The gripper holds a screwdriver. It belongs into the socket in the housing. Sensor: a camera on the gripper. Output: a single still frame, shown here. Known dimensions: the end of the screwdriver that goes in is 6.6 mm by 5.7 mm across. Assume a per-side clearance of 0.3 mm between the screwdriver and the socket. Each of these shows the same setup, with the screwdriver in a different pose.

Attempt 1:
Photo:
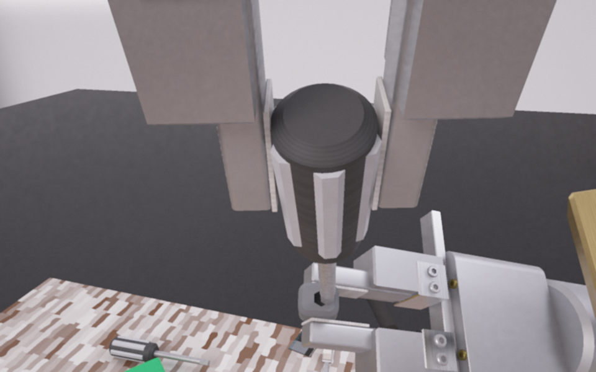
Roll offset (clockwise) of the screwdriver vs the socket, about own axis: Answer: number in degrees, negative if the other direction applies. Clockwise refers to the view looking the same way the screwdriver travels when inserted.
1
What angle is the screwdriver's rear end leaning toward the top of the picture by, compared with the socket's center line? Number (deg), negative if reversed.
2
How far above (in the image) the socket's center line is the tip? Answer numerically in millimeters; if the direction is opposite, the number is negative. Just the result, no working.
-0.2
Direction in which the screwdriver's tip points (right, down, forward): [0.07, 0.52, 0.85]
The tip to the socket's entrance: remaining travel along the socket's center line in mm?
Hard to tell when looking along the axis: roughly 0 to 9 mm. A look from the side would settle it.

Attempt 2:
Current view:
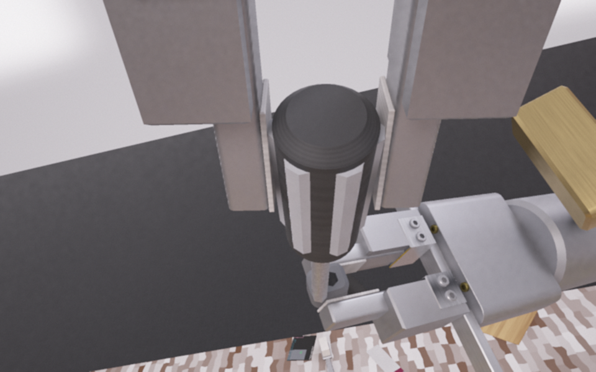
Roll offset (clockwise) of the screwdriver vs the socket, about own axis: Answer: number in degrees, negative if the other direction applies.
0
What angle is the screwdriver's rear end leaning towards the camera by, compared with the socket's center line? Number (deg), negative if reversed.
0
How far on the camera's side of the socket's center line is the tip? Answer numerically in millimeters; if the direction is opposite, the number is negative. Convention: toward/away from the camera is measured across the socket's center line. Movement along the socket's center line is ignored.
8.7
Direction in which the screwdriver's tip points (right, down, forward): [0.03, 0.51, 0.86]
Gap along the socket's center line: 1.5 mm

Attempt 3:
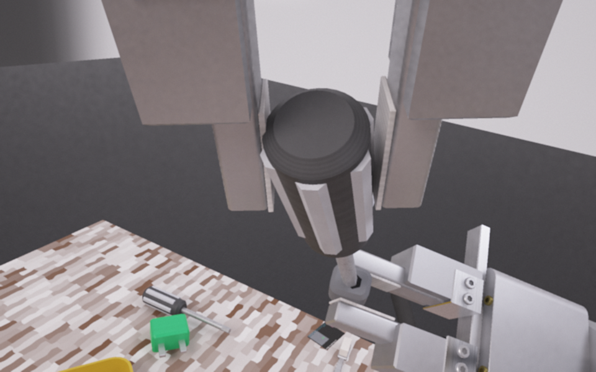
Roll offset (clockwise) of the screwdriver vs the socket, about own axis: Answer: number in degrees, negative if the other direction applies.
-1
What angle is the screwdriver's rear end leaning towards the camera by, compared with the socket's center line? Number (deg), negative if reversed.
5
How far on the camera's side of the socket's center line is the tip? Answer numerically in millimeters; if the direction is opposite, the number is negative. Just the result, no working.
0.9
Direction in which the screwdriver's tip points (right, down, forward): [0.16, 0.44, 0.88]
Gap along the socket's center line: 2.1 mm

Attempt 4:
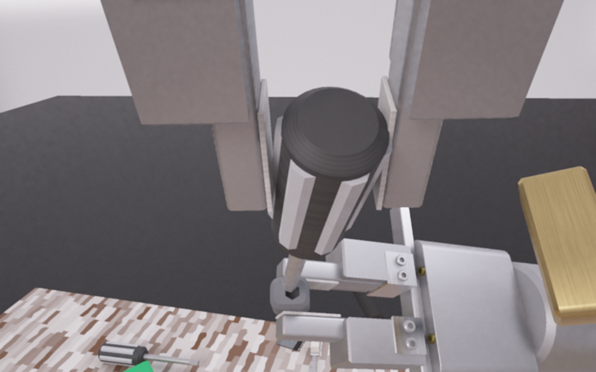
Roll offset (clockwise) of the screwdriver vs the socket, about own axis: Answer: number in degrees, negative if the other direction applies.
-14
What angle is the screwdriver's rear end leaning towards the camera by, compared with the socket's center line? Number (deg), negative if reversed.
2
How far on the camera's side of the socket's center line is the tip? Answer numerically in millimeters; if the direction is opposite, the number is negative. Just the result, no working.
-1.5
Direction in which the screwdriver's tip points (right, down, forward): [-0.10, 0.46, 0.88]
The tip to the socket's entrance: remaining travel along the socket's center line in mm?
Hard to tell when looking along the axis: roughly 0 to 15 mm. A look from the side would settle it.

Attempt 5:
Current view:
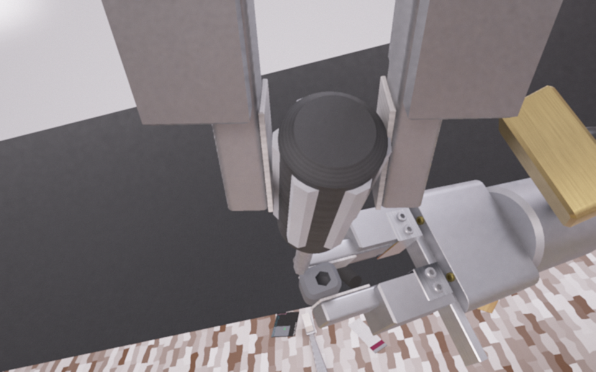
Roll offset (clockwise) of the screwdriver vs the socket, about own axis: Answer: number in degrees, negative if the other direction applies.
0
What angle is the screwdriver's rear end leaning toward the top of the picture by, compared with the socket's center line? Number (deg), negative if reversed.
-3
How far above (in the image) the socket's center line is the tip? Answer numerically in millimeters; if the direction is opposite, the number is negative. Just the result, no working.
3.5
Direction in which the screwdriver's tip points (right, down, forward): [-0.05, 0.39, 0.92]
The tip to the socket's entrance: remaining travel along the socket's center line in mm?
Hard to tell when looking along the axis: roughly 0 to 13 mm. A look from the side would settle it.
